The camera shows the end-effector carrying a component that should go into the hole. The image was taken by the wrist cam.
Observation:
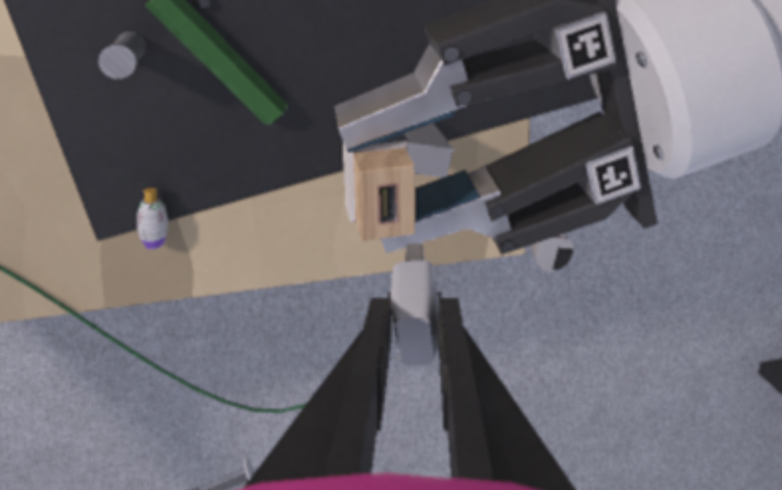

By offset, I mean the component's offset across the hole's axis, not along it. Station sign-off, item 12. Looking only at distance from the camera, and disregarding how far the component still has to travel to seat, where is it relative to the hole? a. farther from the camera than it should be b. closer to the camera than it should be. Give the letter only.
a
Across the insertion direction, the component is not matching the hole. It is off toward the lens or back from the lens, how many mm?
Back from the lens, 1.5 mm.
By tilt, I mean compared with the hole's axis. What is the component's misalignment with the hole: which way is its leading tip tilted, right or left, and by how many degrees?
Right, 14 degrees
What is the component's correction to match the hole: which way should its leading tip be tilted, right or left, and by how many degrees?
Left, 14 degrees
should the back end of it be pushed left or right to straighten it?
right
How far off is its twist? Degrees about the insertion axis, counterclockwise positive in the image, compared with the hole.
+6
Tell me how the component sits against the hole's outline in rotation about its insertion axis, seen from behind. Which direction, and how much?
Counterclockwise, 6 degrees
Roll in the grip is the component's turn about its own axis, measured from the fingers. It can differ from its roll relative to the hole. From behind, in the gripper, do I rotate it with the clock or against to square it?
with
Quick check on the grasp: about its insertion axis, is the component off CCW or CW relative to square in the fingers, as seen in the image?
CCW
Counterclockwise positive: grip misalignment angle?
+6°
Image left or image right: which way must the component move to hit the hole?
Image left
